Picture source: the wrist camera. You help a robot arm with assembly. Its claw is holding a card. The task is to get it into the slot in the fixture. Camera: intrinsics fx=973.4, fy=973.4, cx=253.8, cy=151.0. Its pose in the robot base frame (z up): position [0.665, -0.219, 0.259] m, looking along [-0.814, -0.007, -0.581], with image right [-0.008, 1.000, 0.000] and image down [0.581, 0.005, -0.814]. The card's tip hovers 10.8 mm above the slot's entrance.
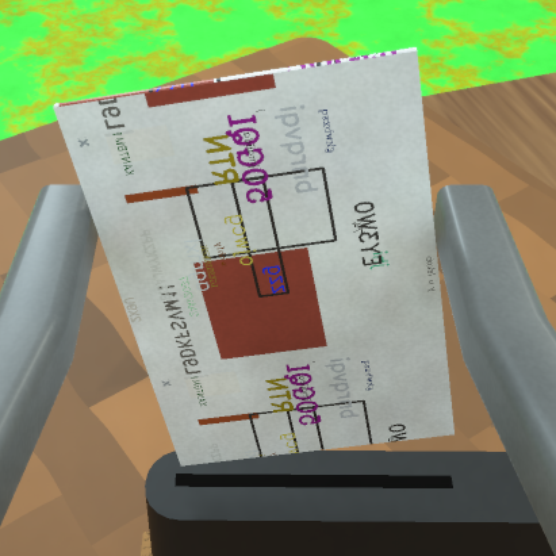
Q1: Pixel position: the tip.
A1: (315, 449)
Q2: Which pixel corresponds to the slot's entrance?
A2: (313, 481)
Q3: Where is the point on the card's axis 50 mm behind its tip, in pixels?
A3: (272, 260)
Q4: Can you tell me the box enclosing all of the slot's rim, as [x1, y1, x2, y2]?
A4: [174, 473, 453, 488]
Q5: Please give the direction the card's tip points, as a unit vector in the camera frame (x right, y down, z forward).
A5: [0.18, 0.80, 0.57]
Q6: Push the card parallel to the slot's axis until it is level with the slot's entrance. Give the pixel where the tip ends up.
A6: (313, 483)
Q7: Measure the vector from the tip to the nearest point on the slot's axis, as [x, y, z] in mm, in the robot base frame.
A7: [-0.5, 0.0, 0.0]
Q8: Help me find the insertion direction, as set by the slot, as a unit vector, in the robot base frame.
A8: [0.00, 0.00, -1.00]
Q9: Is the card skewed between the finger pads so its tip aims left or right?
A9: right
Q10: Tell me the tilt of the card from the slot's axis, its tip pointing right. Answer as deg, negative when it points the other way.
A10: 10
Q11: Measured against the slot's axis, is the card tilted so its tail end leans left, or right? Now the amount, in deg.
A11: left, 10°
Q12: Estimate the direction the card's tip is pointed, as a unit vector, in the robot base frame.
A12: [0.01, 0.18, -0.98]
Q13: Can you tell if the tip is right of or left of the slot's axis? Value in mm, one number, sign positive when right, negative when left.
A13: 0.1
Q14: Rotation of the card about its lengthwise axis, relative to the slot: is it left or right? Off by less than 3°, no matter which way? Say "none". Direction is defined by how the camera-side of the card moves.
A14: none
